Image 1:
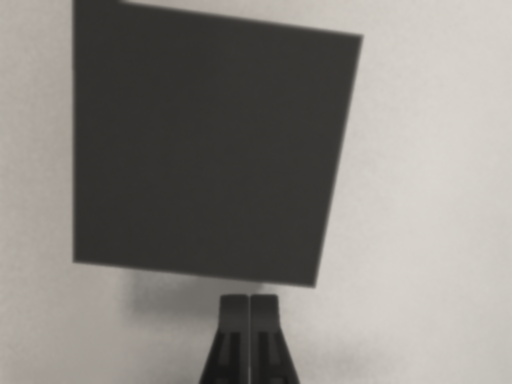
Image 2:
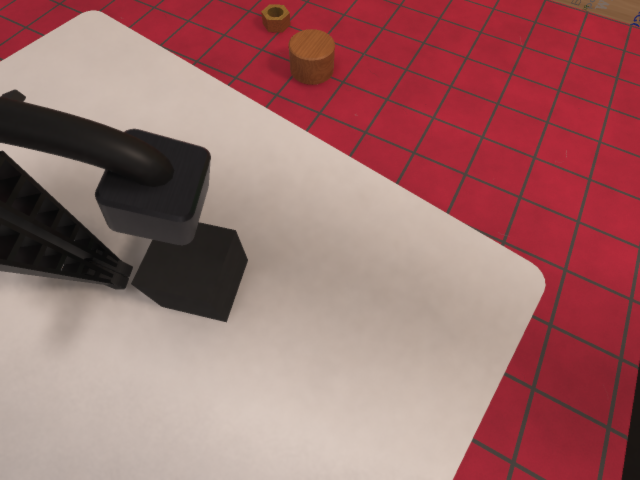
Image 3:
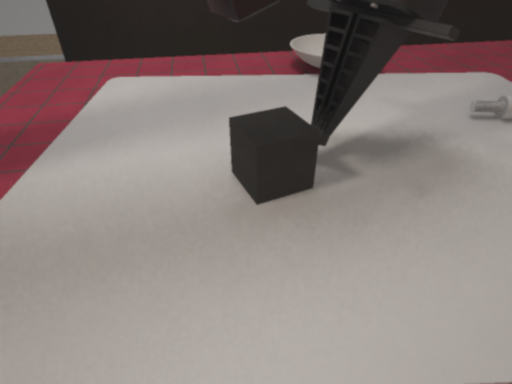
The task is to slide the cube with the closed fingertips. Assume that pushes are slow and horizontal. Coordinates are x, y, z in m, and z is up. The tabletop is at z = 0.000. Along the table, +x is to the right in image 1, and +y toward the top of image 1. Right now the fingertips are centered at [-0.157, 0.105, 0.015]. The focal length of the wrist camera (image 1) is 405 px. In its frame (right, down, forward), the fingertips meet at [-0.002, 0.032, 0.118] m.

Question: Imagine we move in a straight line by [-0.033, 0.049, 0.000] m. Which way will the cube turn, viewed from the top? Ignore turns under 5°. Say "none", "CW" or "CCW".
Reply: CW

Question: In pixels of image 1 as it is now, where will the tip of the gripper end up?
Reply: [118, 134]

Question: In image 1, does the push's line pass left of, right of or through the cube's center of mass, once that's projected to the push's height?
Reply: Left of it
